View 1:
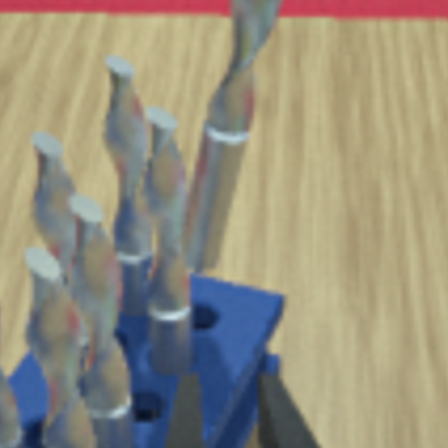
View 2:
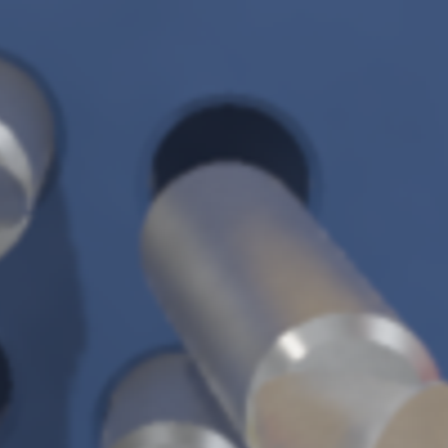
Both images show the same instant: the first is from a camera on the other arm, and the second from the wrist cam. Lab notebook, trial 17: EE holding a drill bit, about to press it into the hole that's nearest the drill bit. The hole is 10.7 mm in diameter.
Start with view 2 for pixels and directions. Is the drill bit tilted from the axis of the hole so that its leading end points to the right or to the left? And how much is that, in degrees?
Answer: Left, 11.3°

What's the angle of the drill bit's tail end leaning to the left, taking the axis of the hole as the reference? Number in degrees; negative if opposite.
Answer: -11.3

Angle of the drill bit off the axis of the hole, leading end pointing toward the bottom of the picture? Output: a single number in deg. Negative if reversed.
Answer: -0.9
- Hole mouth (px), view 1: [197, 315]
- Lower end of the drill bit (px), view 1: [196, 261]
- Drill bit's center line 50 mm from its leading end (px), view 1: [237, 79]
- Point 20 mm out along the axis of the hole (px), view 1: [195, 252]
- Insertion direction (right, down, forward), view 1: [0.02, 0.71, 0.70]
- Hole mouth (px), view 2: [229, 186]
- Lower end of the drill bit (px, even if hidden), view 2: [222, 243]
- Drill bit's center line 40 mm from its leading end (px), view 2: [352, 420]
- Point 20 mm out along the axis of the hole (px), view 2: [220, 253]
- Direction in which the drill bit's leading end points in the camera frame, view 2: [-0.22, -0.33, 0.92]
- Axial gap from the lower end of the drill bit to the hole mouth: 17.2 mm
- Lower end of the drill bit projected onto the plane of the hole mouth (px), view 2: [229, 186]
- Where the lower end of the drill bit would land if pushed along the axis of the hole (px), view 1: [197, 315]

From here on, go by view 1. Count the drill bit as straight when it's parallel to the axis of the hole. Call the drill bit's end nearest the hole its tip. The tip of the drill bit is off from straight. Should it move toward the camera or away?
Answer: toward

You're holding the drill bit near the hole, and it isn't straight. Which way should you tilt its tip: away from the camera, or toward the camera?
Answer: toward
